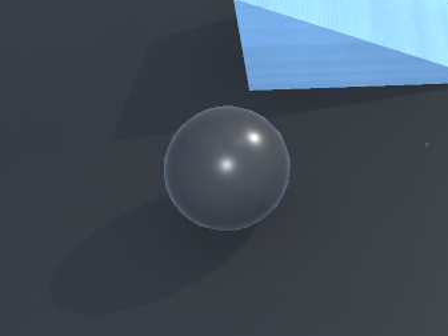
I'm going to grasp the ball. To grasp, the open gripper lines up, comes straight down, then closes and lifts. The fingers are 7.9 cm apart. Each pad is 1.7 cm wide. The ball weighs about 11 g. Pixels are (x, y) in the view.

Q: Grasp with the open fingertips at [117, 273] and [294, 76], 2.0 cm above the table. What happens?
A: It's held firmly, and lifts cleanly.
